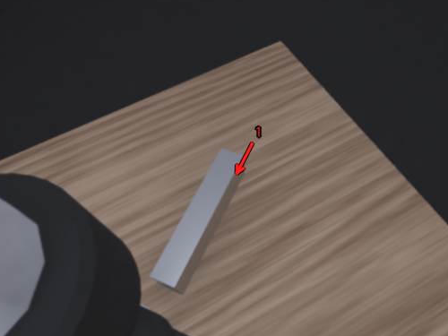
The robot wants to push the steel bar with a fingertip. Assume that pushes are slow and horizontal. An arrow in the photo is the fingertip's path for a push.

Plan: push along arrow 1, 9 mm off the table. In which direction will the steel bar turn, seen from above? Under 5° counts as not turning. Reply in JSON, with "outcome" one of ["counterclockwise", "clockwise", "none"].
{"outcome": "none"}
